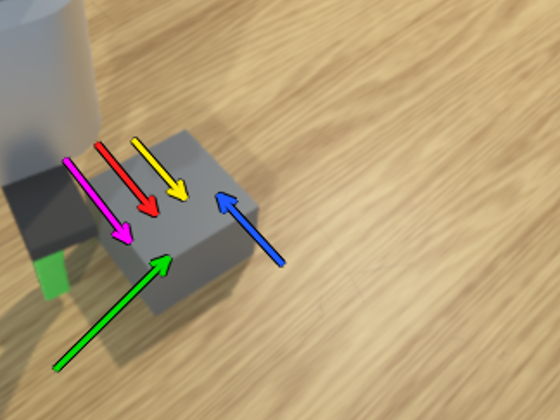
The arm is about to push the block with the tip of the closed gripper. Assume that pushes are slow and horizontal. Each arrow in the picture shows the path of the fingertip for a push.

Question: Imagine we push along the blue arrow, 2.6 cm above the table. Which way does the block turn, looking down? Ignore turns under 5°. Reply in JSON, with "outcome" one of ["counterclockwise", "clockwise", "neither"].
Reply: {"outcome": "counterclockwise"}
